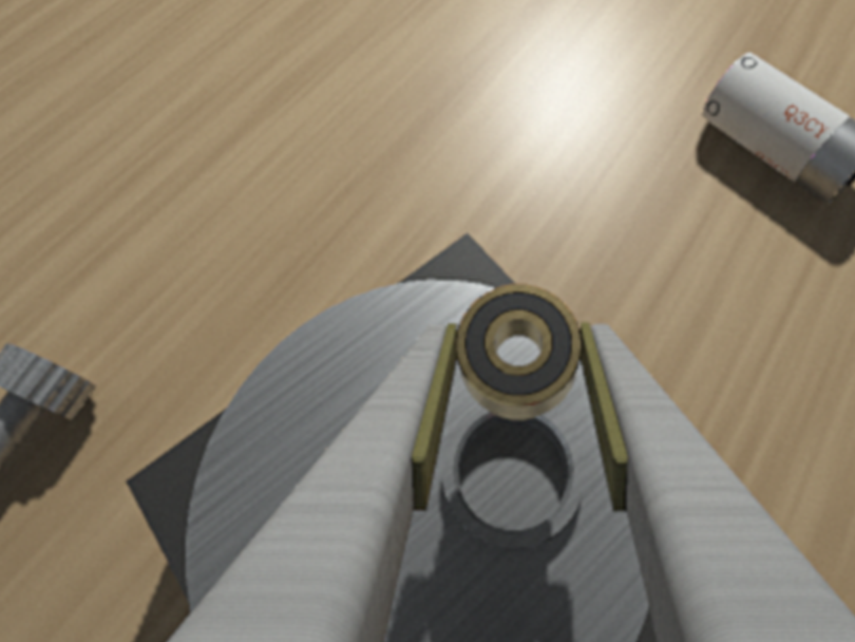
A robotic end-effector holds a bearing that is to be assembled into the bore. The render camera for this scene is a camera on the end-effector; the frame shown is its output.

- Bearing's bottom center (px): (518, 358)
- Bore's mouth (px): (513, 467)
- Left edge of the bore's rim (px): (457, 467)
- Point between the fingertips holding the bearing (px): (518, 340)
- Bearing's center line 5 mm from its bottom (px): (518, 348)
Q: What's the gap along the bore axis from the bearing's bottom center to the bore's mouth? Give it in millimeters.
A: Unclear from nearly end-on: probably 13 to 27 mm. A look from the side would settle it.
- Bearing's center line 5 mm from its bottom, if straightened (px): (519, 347)
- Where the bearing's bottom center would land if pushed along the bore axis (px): (514, 397)
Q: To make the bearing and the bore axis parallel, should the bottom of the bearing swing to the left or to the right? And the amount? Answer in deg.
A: Left, 1.9°
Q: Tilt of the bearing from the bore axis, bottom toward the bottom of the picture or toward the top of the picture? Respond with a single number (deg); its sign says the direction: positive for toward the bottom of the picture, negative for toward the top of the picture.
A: -1.0
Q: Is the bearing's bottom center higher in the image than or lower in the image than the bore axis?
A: Higher
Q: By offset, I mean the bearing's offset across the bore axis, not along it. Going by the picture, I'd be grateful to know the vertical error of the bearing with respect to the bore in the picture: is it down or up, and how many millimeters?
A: Up, 12 mm
